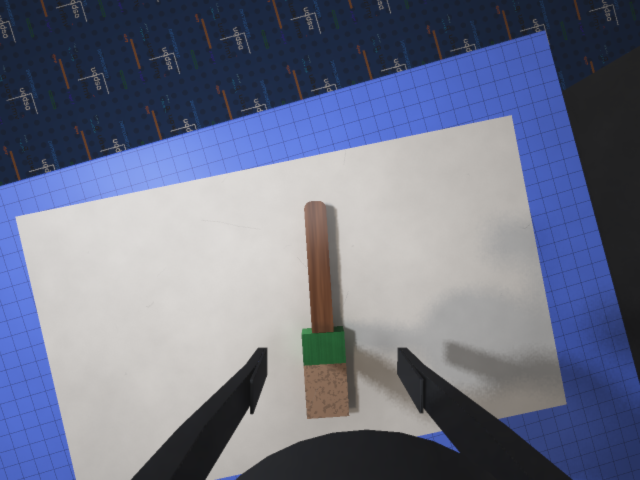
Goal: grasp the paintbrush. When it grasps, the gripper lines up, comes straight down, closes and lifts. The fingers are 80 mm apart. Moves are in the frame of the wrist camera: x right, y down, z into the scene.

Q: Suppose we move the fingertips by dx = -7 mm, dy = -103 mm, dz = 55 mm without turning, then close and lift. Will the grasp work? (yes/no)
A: yes

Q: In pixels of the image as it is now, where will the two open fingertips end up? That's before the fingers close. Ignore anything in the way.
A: [272, 206] and [368, 206]

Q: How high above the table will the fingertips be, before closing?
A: 6 mm

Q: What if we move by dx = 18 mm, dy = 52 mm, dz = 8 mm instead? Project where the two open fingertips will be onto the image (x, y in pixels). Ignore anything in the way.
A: [297, 434] and [420, 434]

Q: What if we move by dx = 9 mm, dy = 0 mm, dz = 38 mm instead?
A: [289, 337] and [393, 337]

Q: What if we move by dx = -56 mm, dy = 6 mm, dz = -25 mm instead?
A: [150, 394] and [305, 394]

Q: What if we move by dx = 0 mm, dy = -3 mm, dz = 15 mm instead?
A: [272, 346] and [390, 345]
